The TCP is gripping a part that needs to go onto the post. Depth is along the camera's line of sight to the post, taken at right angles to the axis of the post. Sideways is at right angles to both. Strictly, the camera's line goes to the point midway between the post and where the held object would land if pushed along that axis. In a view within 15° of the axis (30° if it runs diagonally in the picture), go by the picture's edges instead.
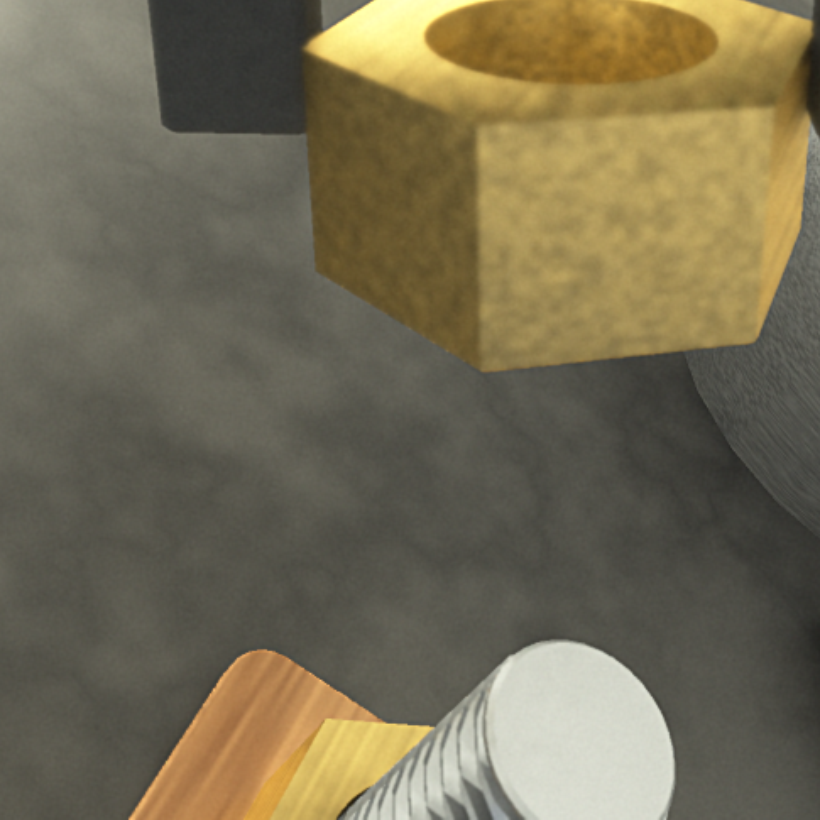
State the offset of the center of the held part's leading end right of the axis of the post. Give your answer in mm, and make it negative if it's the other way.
-28.5

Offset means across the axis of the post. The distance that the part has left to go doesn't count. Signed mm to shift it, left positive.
-28.5 mm

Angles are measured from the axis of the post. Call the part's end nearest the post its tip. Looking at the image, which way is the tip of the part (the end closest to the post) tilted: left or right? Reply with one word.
right

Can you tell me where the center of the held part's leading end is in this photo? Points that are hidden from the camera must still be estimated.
x=568, y=252

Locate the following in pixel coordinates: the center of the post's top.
x=586, y=739

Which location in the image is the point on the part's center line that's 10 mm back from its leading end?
x=570, y=128

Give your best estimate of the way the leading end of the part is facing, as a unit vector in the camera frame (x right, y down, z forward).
[-0.04, 0.91, 0.42]

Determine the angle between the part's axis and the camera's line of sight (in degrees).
63.6

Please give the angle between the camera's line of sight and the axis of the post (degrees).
39.9

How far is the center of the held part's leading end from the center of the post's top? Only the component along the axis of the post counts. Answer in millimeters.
36.5 mm

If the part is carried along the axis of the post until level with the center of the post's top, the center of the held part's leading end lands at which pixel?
x=362, y=503
